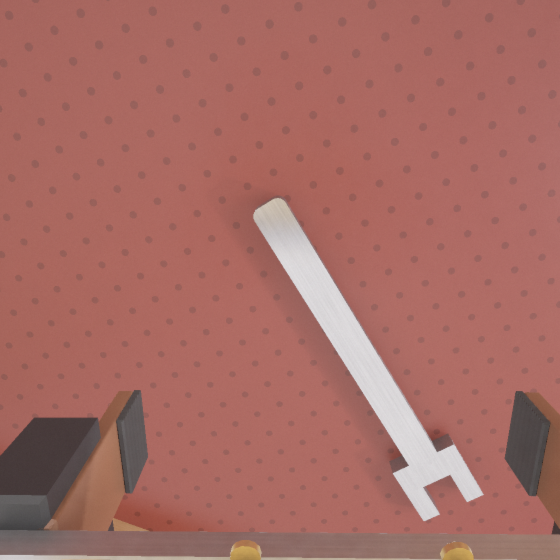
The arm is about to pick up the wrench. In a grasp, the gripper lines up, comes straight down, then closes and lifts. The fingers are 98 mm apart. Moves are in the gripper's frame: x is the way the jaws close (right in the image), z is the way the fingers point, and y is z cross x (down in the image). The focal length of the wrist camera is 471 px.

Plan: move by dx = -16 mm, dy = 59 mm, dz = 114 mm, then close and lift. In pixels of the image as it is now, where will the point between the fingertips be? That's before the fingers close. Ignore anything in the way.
(276, 393)

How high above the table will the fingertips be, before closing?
5 mm

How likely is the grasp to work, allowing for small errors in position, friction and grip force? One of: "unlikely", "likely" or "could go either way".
unlikely
